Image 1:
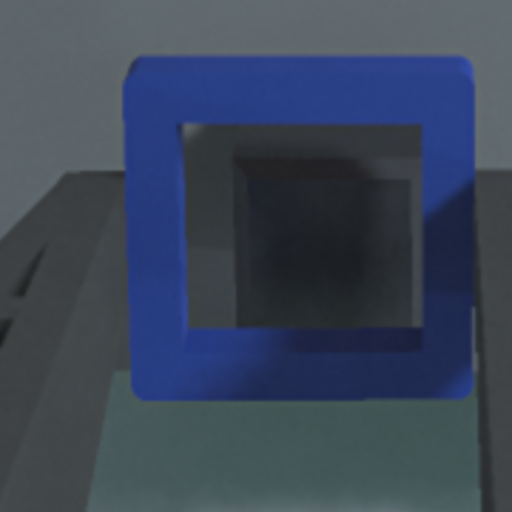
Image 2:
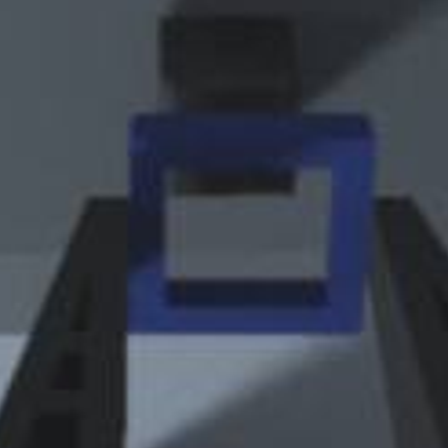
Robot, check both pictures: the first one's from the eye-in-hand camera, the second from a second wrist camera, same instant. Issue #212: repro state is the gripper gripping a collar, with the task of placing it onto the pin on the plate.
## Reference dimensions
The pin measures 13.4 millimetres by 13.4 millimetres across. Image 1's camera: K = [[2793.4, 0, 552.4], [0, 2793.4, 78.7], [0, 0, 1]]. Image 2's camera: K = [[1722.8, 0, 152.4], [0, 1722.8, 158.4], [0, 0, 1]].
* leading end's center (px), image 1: x=303, y=217
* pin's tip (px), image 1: x=330, y=254
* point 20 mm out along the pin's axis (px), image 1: x=315, y=380
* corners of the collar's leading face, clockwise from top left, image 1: x=128, y=54, x=473, y=53, x=472, y=374, x=138, y=376
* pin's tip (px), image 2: x=229, y=141
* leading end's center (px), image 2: x=247, y=212
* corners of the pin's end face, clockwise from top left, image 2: x=172, y=90, x=289, y=89, x=285, y=191, x=172, y=192
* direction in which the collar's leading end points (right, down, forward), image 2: [0.00, -0.54, 0.84]
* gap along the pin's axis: 5 mm
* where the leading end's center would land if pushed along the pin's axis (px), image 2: x=243, y=185
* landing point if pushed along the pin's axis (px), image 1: x=308, y=187
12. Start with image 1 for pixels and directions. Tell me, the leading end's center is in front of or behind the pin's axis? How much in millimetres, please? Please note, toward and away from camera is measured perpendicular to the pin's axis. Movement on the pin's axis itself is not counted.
5 mm in front
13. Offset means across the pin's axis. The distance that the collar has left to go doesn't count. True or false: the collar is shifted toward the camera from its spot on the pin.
True
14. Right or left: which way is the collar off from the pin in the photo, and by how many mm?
Left, 2 mm
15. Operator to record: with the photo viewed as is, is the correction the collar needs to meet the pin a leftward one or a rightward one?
Rightward
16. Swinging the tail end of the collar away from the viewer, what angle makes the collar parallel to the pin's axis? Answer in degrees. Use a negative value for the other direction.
4
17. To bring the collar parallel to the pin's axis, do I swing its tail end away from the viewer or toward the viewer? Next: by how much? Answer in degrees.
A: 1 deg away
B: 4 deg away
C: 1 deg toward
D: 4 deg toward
B
